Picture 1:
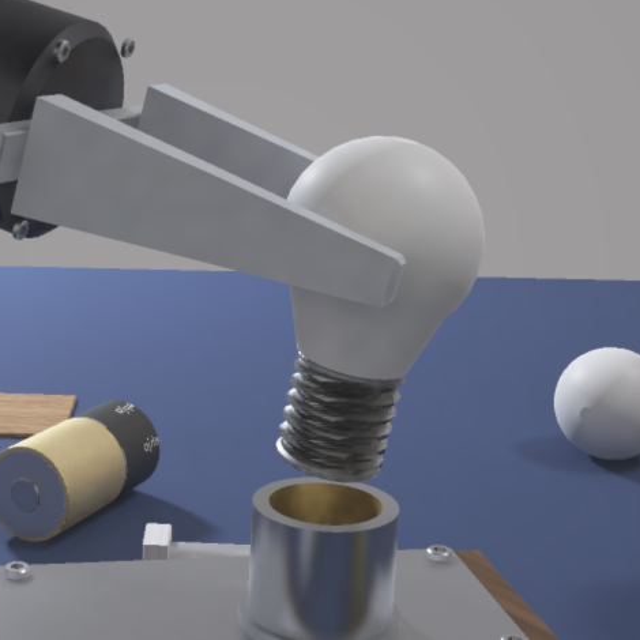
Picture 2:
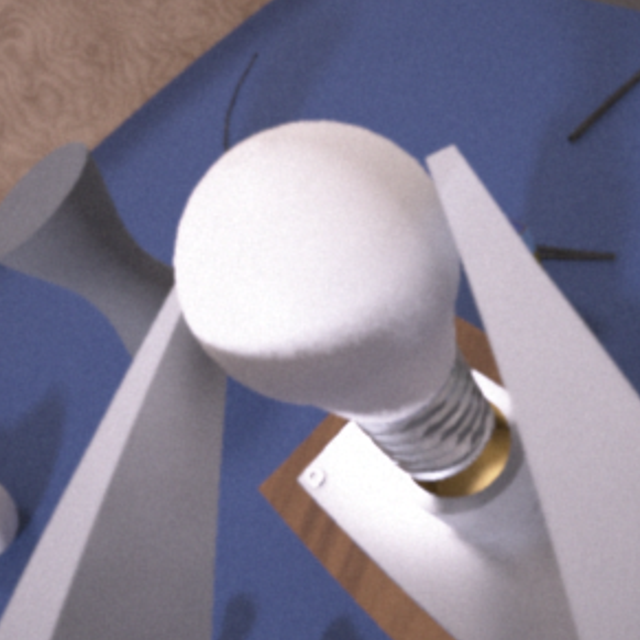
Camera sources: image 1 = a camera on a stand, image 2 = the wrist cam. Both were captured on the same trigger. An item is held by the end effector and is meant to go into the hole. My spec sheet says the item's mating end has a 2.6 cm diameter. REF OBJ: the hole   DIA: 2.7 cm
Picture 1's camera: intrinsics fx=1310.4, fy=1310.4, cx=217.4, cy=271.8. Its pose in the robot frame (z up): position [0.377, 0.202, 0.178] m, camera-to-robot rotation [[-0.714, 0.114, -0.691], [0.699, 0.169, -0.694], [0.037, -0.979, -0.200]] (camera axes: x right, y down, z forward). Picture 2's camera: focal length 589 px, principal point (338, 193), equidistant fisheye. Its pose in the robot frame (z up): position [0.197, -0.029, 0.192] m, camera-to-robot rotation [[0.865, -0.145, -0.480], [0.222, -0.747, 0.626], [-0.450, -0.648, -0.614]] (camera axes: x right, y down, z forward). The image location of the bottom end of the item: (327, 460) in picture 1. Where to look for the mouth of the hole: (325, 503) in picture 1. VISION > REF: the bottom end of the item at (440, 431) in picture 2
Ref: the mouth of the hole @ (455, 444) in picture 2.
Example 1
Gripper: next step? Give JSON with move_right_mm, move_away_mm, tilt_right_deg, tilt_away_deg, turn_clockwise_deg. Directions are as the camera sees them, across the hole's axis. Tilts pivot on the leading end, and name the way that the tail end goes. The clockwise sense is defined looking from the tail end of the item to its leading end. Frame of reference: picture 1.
{"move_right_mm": 0.2, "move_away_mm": -0.4, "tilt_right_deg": -10, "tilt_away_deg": 3, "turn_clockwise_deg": 0}
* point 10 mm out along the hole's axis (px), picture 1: (327, 463)
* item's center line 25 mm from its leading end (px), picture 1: (351, 361)
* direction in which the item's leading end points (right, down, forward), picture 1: [-0.20, 0.95, 0.26]
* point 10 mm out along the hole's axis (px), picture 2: (442, 430)
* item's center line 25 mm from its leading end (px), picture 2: (393, 368)
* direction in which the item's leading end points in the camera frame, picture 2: [0.47, 0.75, 0.47]
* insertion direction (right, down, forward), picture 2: [0.45, 0.65, 0.61]
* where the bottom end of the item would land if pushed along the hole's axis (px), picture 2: (454, 445)
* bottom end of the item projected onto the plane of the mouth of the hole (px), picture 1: (325, 502)
